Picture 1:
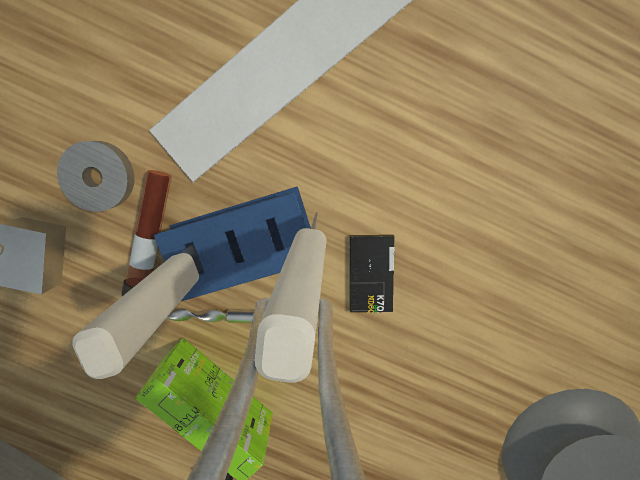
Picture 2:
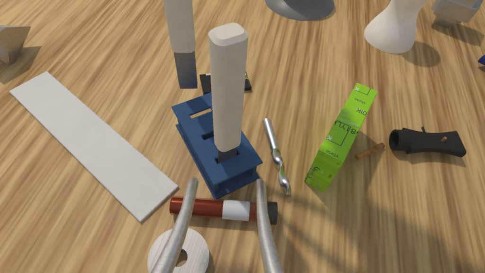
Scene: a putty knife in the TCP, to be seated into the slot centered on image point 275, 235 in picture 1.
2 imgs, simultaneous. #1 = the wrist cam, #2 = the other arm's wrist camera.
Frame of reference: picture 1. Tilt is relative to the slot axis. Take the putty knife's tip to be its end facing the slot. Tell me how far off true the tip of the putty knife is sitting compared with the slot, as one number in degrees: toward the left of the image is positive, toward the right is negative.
-2°

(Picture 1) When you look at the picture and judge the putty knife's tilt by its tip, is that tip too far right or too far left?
The tip is too far right.

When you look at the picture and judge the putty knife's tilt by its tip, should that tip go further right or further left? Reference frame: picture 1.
The tip should go further left.

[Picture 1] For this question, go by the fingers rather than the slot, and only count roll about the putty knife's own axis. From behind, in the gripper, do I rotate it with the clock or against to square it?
against

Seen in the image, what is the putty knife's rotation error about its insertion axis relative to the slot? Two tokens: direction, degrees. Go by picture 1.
clockwise 24

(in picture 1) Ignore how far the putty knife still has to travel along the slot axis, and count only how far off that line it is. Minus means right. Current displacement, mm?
-21.7 mm

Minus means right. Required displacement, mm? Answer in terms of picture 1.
21.7 mm

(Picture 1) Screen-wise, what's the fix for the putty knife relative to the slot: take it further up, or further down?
Take it further down on the screen.

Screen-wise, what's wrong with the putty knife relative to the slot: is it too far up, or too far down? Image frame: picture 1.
It's too far up on the screen.
